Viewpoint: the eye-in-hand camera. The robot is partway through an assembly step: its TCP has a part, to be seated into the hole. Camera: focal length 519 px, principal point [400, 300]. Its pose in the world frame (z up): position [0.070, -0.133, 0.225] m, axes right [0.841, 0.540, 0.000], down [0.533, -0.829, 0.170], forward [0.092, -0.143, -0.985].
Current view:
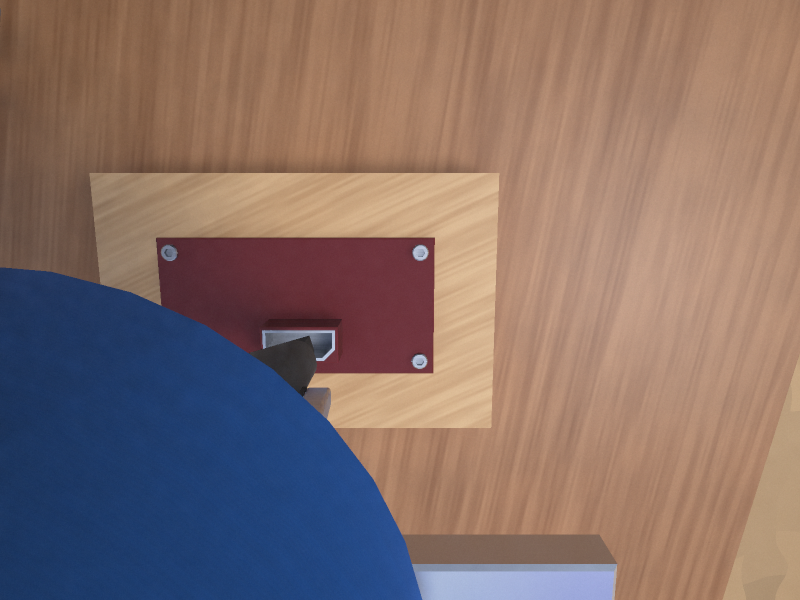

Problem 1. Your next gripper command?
Roll the part 16 deg clockwise, as seen from its back end. Move the part 2.6 mm to the right and 1.1 mm toward the bottom of the picture. Then push it straight in.
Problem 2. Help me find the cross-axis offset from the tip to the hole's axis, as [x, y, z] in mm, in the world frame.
[2.8, 0.5, 0.0]
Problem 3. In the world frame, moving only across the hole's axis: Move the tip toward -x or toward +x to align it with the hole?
+x
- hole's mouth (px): [298, 345]
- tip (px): [279, 358]
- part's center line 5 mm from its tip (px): [275, 362]
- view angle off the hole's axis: 18 deg
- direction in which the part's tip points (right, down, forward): [0.00, -0.17, 0.99]
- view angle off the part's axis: 21 deg
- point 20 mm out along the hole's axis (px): [287, 361]
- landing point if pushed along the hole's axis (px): [291, 342]
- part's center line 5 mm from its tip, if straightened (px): [275, 362]
